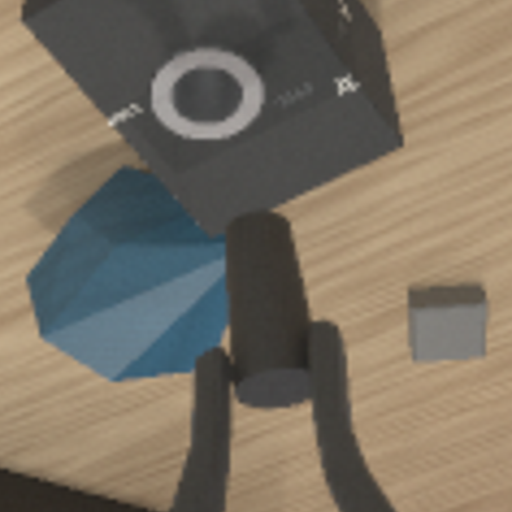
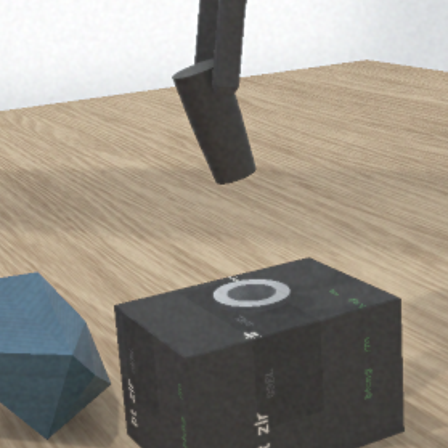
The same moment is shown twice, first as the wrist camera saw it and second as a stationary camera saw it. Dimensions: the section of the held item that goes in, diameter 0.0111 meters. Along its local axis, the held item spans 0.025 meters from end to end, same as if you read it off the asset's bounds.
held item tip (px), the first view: (257, 229)
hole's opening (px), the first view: (206, 95)
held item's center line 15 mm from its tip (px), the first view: (269, 322)
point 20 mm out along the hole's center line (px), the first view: (208, 177)
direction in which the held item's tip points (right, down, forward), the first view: [-0.08, -0.79, 0.61]
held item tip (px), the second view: (236, 175)
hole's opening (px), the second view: (251, 292)
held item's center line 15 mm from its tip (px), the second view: (213, 111)
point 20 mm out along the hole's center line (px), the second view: (246, 209)
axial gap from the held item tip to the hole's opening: 3.0 cm
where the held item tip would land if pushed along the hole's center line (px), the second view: (244, 303)
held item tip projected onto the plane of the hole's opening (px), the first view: (249, 101)
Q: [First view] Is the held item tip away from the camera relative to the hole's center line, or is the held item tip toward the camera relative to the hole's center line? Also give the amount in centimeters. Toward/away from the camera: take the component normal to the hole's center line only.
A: 0.2 cm away
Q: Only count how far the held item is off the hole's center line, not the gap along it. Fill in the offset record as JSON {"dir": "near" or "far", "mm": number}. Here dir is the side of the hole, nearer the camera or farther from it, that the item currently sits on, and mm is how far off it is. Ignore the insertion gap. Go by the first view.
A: {"dir": "far", "mm": 2}
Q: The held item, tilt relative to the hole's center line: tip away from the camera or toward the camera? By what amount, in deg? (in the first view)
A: 15.0° toward
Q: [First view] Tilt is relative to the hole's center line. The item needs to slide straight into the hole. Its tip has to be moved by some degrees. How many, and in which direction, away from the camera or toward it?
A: 15.0 degrees, away from the camera.
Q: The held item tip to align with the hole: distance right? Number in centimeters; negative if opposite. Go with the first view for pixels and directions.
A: -0.7
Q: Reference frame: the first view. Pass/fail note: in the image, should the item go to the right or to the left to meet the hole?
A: To the left
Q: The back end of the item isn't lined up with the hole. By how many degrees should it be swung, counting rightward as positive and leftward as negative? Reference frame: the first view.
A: -3.6°
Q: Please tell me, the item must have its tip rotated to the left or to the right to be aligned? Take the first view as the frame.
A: To the right.
